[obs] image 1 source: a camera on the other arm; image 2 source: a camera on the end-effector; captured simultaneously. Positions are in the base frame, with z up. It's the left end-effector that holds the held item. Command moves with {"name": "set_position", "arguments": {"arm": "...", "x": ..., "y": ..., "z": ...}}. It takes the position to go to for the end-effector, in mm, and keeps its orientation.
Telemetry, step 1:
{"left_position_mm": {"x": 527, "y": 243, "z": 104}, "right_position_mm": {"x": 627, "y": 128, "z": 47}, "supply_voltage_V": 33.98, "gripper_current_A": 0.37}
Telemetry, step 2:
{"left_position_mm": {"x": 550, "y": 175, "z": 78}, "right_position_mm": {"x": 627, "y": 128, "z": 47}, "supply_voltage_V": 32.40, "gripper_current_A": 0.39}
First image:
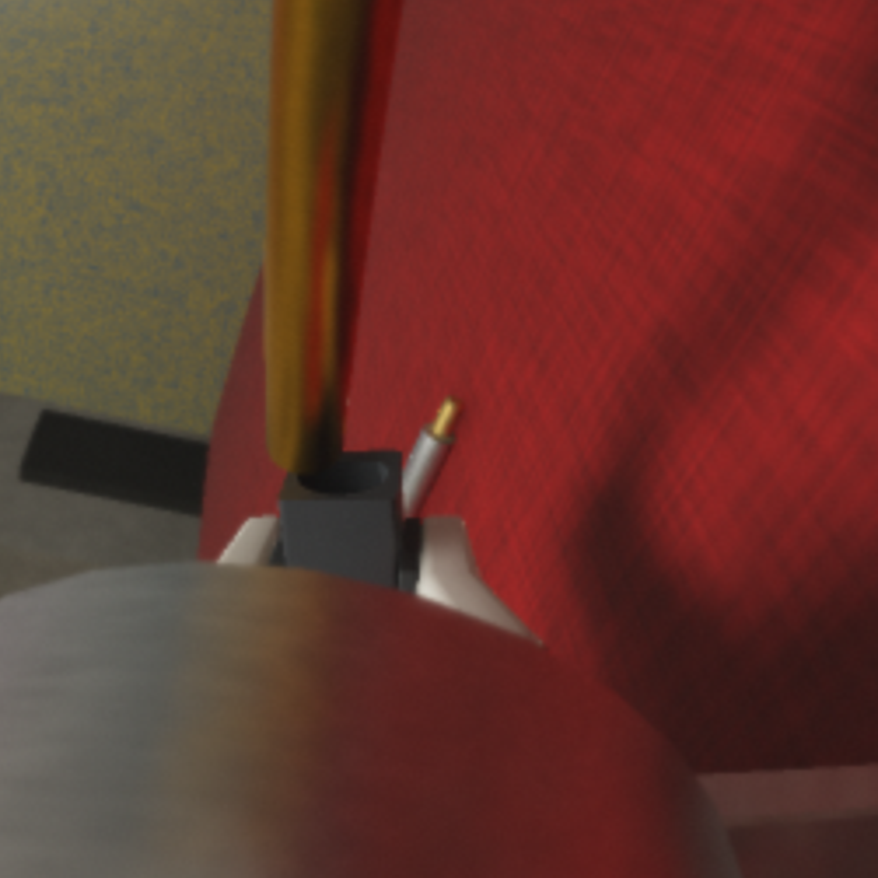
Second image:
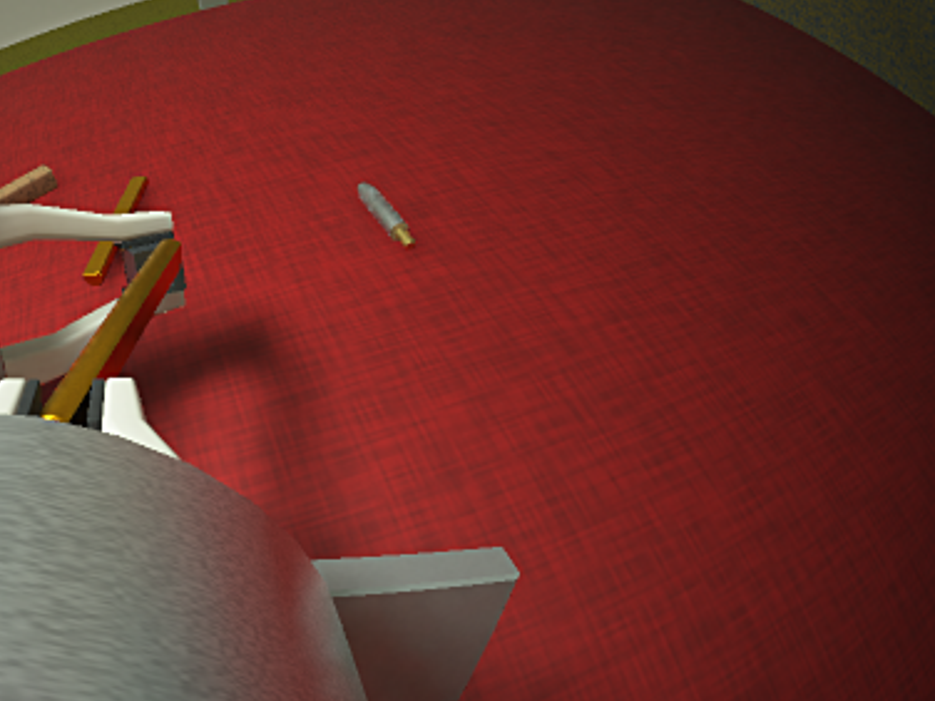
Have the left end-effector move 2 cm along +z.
{"name": "set_position", "arguments": {"arm": "left", "x": 550, "y": 175, "z": 98}}
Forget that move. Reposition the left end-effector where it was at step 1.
{"name": "set_position", "arguments": {"arm": "left", "x": 527, "y": 243, "z": 104}}
